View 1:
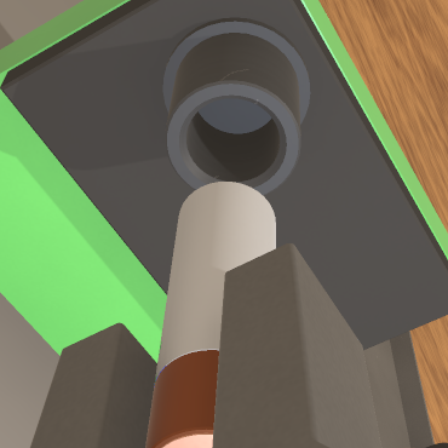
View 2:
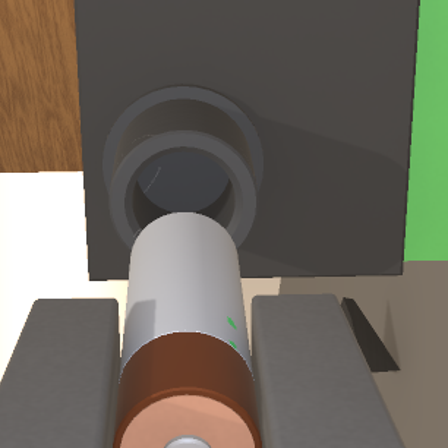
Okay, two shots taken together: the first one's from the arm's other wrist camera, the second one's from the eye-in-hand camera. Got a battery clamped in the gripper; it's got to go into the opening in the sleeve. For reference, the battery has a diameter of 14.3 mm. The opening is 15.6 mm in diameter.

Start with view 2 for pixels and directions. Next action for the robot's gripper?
It's lined up and straight, so guide it straight in.
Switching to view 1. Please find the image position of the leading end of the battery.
(227, 222)
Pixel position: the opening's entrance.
(232, 144)
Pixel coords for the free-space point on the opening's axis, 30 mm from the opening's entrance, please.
(225, 247)
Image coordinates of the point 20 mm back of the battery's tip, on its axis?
(221, 305)
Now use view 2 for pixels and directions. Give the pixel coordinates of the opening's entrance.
(183, 204)
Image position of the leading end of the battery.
(184, 262)
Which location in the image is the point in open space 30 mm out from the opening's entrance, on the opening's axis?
(185, 280)
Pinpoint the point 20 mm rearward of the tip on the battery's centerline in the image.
(185, 324)
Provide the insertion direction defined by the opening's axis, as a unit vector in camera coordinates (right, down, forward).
[0.01, -0.41, 0.91]
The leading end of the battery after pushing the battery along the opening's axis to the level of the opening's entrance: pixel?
(183, 204)
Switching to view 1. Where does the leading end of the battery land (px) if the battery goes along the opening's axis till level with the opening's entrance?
(233, 144)
